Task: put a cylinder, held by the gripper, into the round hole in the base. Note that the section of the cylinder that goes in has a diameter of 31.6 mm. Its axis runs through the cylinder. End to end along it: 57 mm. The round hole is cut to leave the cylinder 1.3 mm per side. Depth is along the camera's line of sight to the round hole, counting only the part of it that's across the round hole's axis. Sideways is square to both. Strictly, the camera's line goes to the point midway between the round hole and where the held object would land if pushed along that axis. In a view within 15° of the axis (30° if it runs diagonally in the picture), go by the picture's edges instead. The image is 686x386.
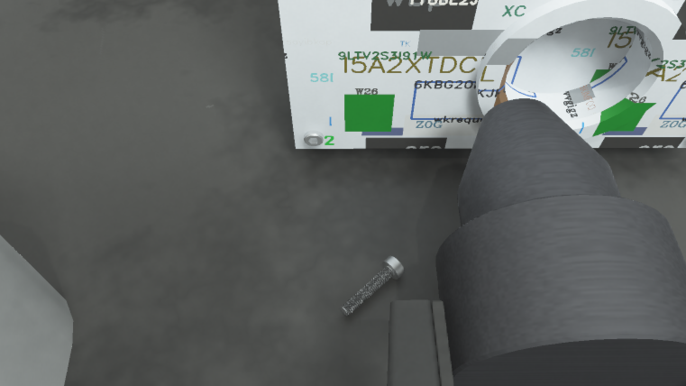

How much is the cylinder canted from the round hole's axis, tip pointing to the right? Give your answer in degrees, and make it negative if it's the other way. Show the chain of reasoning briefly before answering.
Tip at (515, 121)
50 mm back along its center line: (568, 338)
If it were straight, that would be at (573, 336)
The difference has a component of 6.2 px to the left
At about 5.95 px/mm, that's 6.2 / 5.95 = 1.0 mm
Its back end leans asin(1.0 / 50) = 1° that way, so its tip points to the right
=> 1
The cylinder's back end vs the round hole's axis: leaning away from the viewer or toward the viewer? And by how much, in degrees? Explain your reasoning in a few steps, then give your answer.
Tip at (515, 121)
50 mm back along its center line: (568, 338)
If it were straight, that would be at (573, 336)
The difference has a component of 1.3 px away from the viewer
At about 2.01 px/mm, that's 1.3 / 2.01 = 0.6 mm
Its back end leans asin(0.6 / 50) = 1° that way, so its tip points toward the viewer
=> away, 1°
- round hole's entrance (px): (578, 80)
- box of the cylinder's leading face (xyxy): [480, 98, 551, 142]
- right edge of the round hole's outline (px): (654, 55)
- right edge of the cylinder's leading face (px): (550, 111)
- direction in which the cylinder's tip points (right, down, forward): [0.00, -0.79, 0.62]
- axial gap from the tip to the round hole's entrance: 10.5 mm
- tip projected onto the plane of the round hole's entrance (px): (507, 89)
